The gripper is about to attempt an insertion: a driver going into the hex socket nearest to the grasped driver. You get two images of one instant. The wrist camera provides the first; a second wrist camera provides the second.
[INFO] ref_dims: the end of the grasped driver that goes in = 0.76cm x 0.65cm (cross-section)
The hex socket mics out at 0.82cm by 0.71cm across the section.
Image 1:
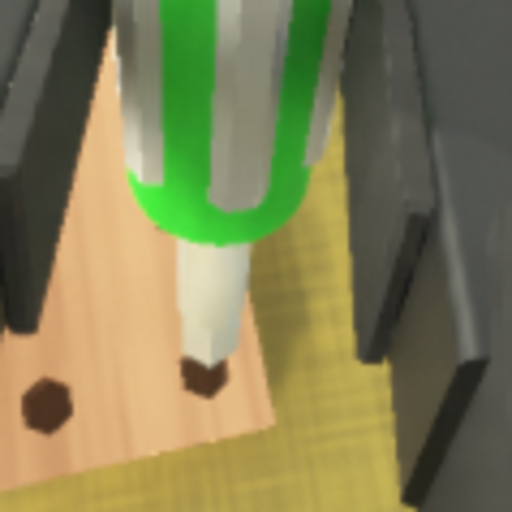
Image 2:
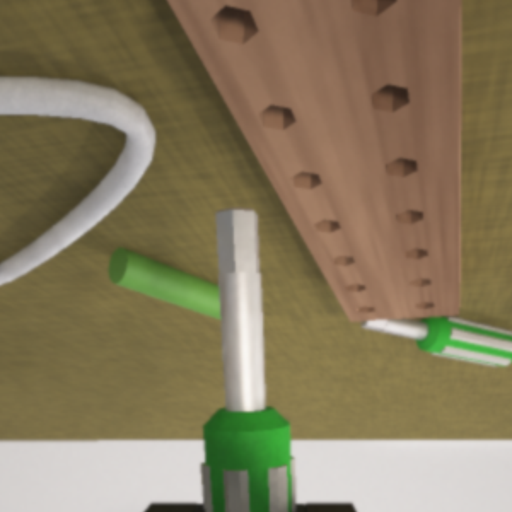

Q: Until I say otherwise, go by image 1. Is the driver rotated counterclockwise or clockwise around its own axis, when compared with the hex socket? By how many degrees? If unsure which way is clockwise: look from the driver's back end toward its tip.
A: clockwise, 10°

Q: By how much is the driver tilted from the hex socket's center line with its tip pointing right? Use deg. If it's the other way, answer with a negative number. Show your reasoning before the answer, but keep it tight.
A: Tip at (209, 336)
50 mm back along its center line: (224, 66)
If it were straight, that would be at (243, 243)
The difference has a component of 17.8 px left
At about 13.16 px/mm, that's 17.8 / 13.16 = 1.4 mm
Its back end leans asin(1.4 / 50) = 2° that way, so its tip points right
Answer: 2

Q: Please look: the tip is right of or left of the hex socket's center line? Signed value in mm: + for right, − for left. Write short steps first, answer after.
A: Tip at (209, 336), hex socket at (205, 370)
Gap along the axis ≈ 30.1 mm
Pushed straight in, it lands at (199, 363)
Its miss has a component of 5.8 px left
Scale that way ≈ 6.71 px/mm
Offset = 5.8 / 6.71 = 0.9 mm
Answer: -0.9

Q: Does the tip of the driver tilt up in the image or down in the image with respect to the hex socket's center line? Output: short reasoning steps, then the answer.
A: Tip at (209, 336)
50 mm back along its center line: (224, 66)
If it were straight, that would be at (243, 243)
The difference has a component of 185.1 px up in the image
At about 12.8 px/mm, that's 185.1 / 12.8 = 14.5 mm
Its back end leans asin(14.5 / 50) = 17° that way, so its tip points down in the image
Answer: down
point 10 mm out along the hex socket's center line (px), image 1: (208, 363)
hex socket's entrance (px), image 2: (234, 25)
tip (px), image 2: (236, 210)
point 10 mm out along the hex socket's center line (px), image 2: (233, 86)
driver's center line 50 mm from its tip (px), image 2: (249, 493)
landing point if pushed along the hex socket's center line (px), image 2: (240, 29)

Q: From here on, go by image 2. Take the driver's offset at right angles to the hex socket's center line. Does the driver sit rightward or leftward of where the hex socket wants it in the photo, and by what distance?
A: Rightward, 1.0 mm

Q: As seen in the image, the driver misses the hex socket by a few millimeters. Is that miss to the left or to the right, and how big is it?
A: To the right, 1.0 mm
